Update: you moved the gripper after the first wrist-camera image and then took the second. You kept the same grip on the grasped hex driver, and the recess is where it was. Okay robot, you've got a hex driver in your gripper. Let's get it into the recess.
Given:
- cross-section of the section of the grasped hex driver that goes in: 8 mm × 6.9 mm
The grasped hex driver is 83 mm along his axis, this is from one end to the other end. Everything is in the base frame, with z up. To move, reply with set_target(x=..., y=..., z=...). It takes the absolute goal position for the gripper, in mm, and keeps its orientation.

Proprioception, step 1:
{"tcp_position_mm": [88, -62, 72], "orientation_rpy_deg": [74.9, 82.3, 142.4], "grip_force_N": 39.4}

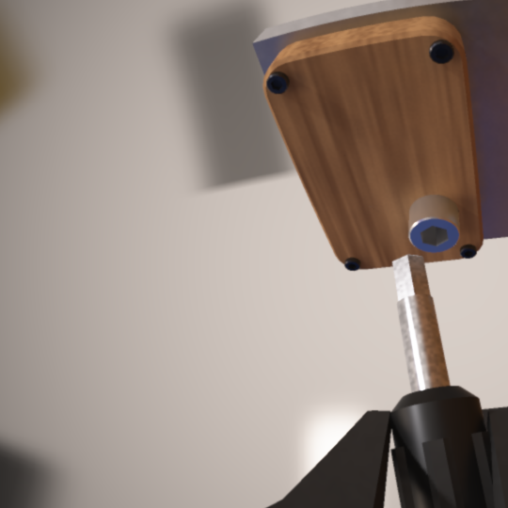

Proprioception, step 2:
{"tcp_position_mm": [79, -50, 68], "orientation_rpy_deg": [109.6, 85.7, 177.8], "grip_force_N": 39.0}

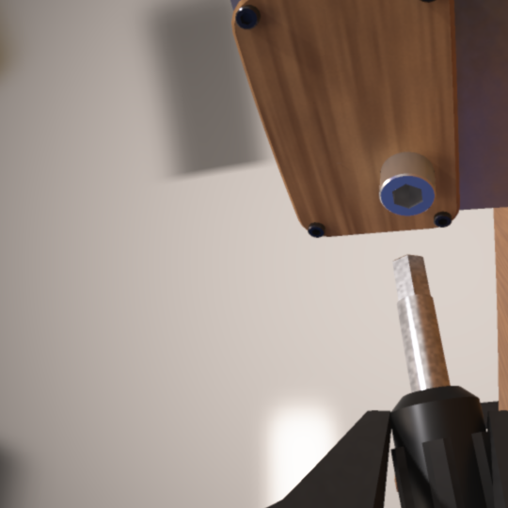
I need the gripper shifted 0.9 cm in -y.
set_target(x=79, y=-59, z=68)
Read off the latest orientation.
[109.6, 85.7, 177.8]
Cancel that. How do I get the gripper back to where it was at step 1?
set_target(x=88, y=-62, z=72)
